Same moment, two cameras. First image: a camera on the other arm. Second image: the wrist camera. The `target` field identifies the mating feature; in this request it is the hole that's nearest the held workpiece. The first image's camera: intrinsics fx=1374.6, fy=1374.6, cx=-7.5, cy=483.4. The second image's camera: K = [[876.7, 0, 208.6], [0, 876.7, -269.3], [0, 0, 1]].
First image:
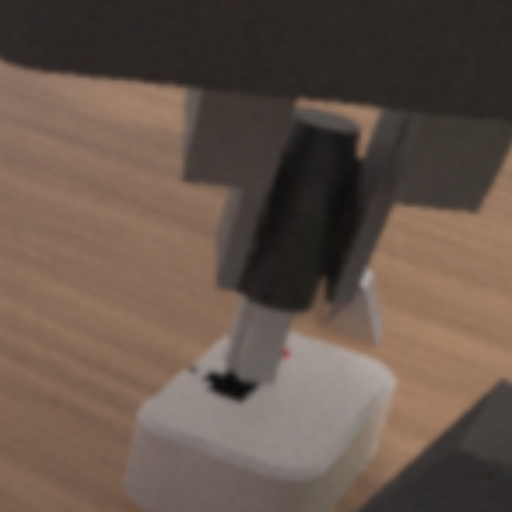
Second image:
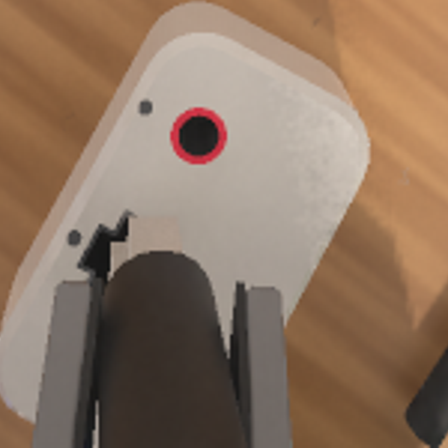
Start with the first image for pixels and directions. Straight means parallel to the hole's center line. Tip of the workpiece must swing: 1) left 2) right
2
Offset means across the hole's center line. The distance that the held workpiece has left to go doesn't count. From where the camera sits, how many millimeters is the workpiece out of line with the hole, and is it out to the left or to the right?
2.6 mm, to the right
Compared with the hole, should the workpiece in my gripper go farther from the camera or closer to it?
It should go closer to the camera.
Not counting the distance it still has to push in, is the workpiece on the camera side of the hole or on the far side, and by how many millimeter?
On the far side, 2.8 mm.
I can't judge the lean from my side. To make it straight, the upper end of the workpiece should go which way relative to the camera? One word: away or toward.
toward
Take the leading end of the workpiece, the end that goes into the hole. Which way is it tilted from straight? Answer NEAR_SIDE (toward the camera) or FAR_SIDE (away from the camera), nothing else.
NEAR_SIDE
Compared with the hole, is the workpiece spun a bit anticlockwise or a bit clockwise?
anticlockwise
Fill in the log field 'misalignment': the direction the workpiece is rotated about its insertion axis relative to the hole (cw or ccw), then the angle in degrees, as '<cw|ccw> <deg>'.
ccw 27
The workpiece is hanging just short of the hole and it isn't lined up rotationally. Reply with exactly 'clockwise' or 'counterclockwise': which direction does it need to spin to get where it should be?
clockwise
